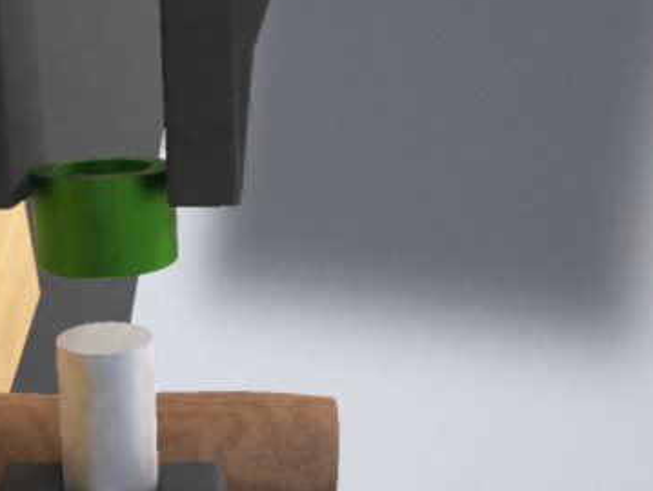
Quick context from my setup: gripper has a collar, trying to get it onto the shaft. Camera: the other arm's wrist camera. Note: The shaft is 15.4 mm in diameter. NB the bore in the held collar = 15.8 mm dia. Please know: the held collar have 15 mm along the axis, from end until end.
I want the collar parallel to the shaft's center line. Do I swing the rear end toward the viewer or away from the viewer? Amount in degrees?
away, 1 degree
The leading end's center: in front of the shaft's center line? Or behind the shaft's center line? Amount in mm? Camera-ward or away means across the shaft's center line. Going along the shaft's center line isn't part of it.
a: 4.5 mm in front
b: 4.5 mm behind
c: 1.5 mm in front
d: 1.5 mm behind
b
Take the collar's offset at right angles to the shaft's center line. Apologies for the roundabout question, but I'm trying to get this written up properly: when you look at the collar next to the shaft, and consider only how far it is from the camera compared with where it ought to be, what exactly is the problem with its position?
It's too far from the camera
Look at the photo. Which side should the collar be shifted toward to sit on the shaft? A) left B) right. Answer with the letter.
A
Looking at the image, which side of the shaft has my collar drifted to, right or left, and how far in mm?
Right, 1.0 mm
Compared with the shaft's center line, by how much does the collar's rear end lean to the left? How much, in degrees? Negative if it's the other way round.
1
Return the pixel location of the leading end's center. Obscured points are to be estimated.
(108, 259)
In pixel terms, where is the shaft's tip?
(105, 337)
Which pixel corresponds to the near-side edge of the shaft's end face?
(105, 354)
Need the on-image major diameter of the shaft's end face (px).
97 px
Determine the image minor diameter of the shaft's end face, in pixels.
32 px
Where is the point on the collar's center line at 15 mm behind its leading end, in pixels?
(102, 167)
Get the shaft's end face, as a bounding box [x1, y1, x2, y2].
[56, 322, 153, 354]
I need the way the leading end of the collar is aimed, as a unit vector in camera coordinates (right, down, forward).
[0.04, 0.97, 0.23]
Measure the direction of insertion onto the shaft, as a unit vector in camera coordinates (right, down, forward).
[0.03, 0.98, 0.22]
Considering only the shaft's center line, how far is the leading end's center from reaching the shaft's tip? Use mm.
11.5 mm
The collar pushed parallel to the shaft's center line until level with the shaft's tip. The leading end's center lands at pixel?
(110, 328)
